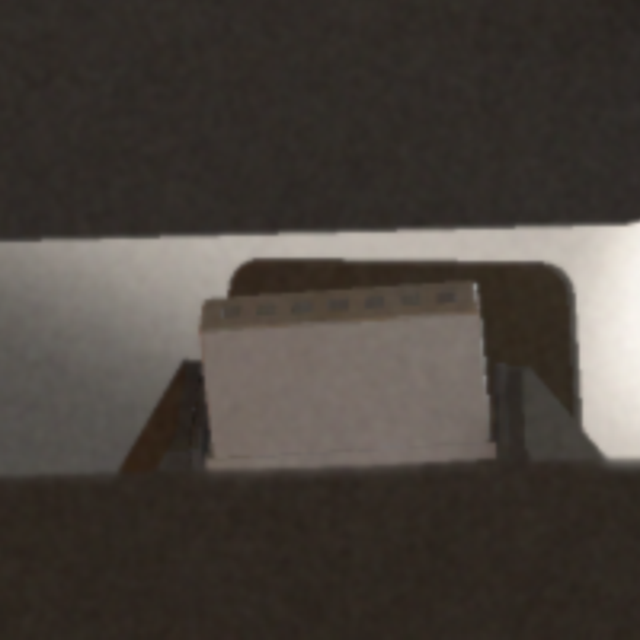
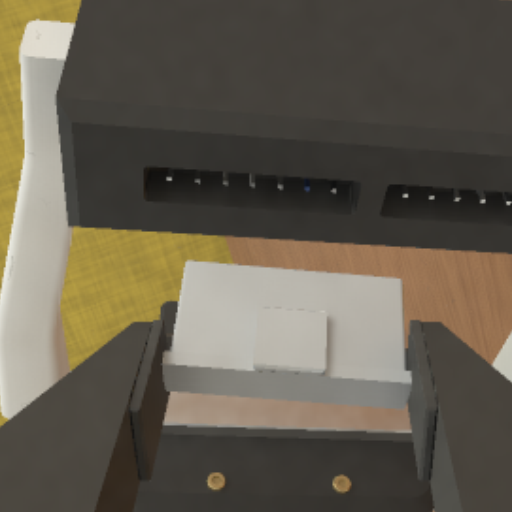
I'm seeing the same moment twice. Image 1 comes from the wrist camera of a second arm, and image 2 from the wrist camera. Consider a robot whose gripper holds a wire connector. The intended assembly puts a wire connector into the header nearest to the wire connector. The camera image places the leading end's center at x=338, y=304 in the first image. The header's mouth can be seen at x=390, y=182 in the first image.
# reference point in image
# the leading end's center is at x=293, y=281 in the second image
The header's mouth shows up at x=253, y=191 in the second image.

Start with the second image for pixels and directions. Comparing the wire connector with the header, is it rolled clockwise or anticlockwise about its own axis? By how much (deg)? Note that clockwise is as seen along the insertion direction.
3° anticlockwise

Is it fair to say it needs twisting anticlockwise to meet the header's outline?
No

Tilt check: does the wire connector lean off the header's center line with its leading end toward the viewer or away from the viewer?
toward

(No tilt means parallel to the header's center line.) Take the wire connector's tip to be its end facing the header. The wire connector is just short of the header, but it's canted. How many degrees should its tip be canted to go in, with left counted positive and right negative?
+5°

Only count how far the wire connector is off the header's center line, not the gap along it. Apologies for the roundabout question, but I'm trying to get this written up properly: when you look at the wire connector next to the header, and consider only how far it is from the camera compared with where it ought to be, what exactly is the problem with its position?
It's too far from the camera

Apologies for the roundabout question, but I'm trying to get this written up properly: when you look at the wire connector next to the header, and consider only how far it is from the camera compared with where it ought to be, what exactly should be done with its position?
Move it closer to the camera

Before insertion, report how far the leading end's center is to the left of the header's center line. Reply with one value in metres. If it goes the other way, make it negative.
-0.0057

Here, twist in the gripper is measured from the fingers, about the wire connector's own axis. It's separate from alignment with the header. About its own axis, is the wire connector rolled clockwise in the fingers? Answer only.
yes

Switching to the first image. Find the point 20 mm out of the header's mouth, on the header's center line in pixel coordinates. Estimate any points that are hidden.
x=391, y=324

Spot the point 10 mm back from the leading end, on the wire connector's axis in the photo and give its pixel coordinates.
x=346, y=381

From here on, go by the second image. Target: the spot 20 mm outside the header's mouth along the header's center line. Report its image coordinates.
x=253, y=288

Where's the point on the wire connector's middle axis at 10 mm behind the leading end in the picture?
x=290, y=336

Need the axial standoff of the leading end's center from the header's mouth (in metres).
0.0106

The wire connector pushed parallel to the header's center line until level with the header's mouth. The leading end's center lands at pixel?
x=290, y=233

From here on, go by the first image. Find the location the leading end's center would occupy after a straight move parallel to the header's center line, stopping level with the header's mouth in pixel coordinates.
x=337, y=225
